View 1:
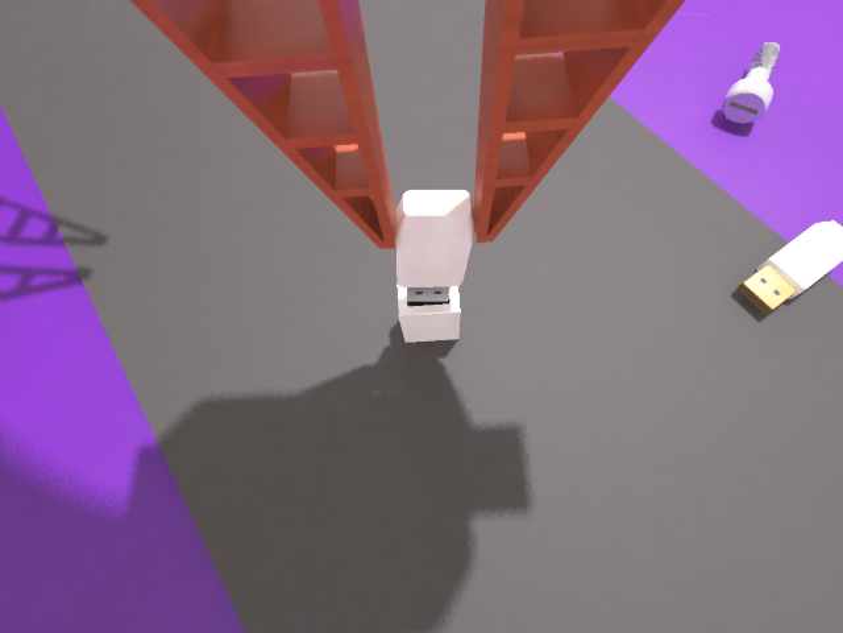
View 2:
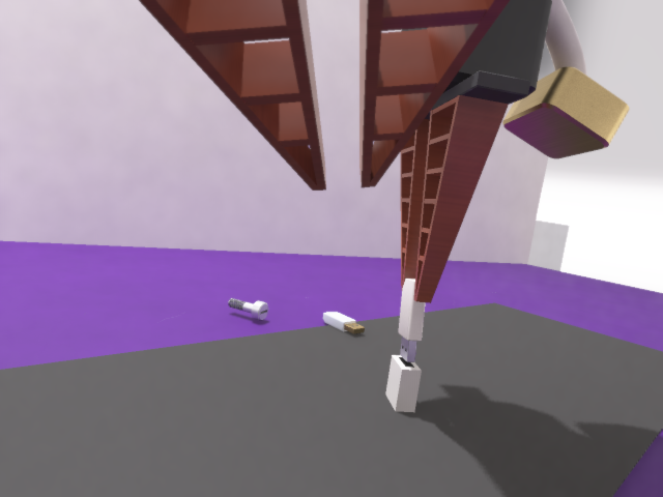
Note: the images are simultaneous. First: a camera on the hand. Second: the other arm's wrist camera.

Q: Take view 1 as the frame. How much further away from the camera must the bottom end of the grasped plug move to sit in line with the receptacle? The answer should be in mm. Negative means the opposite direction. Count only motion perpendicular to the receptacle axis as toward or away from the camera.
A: +0.1

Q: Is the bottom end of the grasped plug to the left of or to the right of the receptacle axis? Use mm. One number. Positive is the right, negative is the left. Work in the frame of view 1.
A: -0.3

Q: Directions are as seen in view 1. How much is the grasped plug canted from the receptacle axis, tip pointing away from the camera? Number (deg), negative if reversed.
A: -1

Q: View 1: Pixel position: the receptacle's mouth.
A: (428, 297)

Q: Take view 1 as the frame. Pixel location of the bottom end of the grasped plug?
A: (427, 294)

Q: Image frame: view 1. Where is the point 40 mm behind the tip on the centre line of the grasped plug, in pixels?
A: (436, 211)

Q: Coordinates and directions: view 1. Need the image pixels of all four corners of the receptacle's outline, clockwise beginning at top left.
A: (406, 290), (449, 287), (450, 303), (407, 306)

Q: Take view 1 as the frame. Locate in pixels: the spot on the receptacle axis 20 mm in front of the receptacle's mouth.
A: (424, 264)

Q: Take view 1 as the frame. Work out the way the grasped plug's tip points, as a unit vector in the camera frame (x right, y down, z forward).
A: [-0.04, 0.41, 0.91]

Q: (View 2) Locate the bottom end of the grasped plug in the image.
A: (407, 358)

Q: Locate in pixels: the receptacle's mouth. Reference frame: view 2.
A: (406, 362)

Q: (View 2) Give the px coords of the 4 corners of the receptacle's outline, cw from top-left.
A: (398, 357), (407, 357), (414, 367), (405, 366)

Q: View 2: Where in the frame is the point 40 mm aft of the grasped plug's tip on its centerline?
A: (414, 285)

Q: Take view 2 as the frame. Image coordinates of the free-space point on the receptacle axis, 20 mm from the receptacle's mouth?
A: (412, 326)

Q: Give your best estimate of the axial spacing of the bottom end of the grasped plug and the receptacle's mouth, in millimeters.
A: 2.0 mm

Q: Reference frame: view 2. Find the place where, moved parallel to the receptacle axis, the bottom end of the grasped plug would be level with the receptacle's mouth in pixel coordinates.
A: (406, 362)

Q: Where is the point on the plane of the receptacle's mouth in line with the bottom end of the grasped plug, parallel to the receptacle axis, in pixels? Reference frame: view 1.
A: (427, 297)

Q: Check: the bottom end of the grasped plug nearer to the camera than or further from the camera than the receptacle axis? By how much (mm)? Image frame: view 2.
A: Nearer, 0.2 mm

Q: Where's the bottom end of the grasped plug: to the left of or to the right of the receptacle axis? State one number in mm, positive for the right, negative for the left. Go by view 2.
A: +0.2
